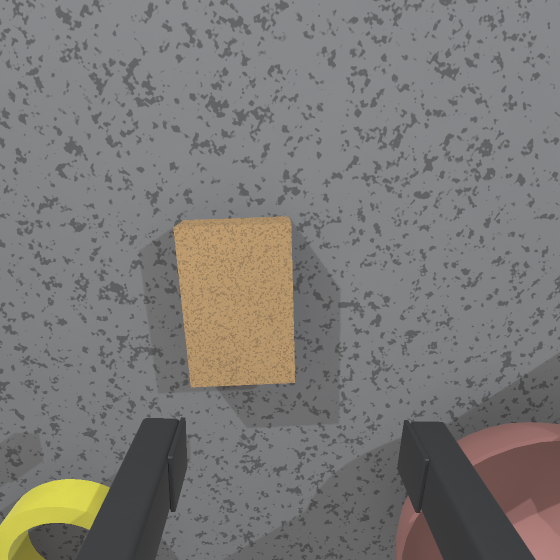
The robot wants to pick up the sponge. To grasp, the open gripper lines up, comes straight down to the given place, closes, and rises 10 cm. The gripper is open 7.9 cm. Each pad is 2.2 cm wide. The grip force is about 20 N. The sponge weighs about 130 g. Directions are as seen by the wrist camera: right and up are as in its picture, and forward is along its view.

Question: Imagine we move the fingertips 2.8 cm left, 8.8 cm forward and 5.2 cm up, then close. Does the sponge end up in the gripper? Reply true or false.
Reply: true
